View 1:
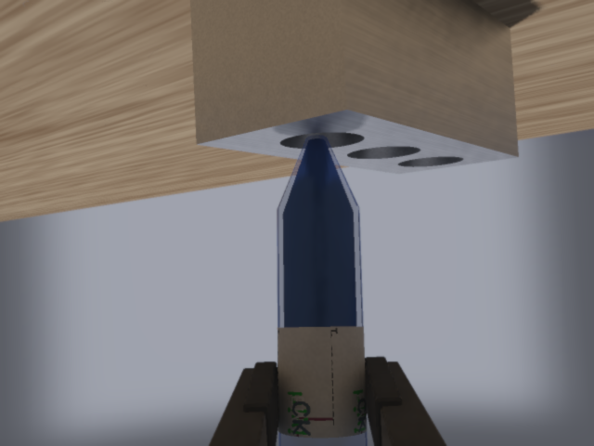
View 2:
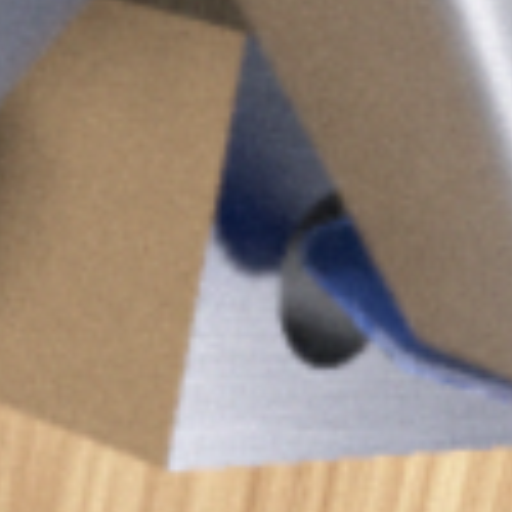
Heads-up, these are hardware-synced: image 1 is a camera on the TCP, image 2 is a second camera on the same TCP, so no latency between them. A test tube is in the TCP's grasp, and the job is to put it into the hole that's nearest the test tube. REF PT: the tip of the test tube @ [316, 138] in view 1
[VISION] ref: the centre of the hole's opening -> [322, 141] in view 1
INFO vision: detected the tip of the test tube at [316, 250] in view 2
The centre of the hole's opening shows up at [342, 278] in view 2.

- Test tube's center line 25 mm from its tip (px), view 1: [318, 238]
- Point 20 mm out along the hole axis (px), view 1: [326, 218]
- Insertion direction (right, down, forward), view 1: [-0.05, -1.00, 0.05]
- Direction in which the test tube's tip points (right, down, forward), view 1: [-0.01, -0.98, 0.17]
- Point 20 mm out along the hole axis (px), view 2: [483, 324]
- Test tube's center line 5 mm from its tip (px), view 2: [348, 258]
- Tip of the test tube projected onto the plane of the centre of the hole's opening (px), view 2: [312, 249]
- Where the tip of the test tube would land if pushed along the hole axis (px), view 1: [316, 136]
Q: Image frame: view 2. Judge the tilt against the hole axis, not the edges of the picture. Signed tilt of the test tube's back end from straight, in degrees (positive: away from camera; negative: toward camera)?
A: -7°
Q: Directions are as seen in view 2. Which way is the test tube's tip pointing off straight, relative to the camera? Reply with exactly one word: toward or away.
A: away
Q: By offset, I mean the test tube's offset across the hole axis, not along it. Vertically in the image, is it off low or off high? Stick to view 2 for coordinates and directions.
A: High
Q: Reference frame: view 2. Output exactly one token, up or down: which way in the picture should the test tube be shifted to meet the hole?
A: down
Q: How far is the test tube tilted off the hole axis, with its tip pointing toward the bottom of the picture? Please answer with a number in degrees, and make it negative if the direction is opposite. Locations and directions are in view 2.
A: 2
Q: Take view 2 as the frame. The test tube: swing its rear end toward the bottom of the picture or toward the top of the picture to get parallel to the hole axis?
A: Down
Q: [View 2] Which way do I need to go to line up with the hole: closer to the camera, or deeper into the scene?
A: Deeper into the scene.
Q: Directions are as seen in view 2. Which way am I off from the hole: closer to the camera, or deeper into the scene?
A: Closer to the camera.
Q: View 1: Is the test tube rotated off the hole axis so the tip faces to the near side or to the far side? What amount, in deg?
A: 7° to the far side
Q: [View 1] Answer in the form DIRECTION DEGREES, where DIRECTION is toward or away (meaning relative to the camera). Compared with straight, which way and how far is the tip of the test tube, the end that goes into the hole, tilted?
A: away 7
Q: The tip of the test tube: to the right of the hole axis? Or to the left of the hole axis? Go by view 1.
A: Left
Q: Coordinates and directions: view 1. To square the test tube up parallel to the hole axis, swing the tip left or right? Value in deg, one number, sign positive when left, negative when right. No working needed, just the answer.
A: 2
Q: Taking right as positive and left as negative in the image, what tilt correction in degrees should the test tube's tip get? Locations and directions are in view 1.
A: -2°
